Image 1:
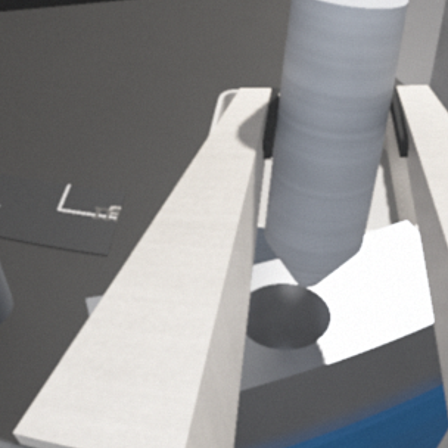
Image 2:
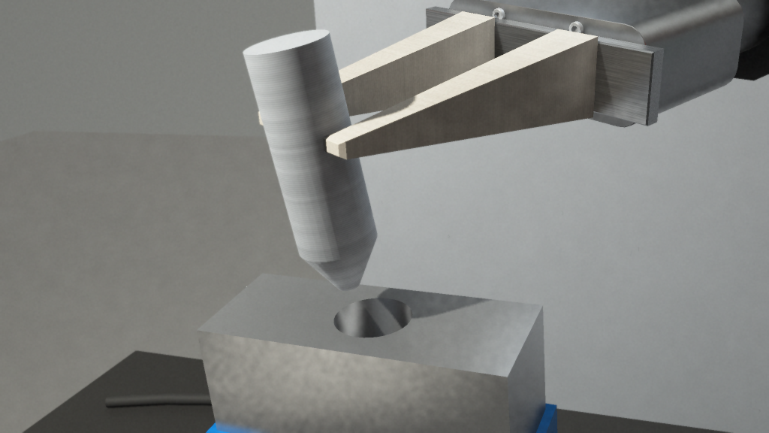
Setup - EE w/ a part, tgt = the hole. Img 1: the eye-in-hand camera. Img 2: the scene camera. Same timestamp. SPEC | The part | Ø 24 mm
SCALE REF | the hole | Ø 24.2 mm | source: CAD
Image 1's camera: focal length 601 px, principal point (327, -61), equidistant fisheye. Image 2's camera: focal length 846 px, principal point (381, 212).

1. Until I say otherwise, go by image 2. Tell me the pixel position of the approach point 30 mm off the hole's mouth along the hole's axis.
(362, 227)
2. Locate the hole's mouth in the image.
(373, 317)
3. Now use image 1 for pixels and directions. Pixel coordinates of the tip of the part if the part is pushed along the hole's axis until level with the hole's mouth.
(305, 305)
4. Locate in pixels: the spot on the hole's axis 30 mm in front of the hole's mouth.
(286, 231)
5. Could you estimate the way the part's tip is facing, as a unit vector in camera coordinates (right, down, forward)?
[-0.13, 0.98, 0.14]
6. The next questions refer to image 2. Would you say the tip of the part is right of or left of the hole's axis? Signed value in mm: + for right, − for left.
-6.1
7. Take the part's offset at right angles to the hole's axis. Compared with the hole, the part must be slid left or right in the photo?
Right
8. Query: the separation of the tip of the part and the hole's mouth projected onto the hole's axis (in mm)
10.6 mm
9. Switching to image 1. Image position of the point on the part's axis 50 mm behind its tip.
(334, 104)
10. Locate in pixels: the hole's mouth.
(284, 314)
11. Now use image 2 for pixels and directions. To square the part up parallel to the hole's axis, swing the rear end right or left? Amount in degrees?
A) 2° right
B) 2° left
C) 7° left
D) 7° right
D
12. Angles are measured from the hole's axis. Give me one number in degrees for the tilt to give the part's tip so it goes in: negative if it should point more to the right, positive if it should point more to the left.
+7°
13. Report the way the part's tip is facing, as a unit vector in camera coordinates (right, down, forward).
[0.21, 0.90, 0.37]
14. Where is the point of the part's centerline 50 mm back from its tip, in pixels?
(308, 130)
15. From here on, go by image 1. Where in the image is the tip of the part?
(307, 278)
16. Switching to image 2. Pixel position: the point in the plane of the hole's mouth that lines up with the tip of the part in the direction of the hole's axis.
(352, 316)
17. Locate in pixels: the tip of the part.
(348, 285)
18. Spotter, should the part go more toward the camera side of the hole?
Yes
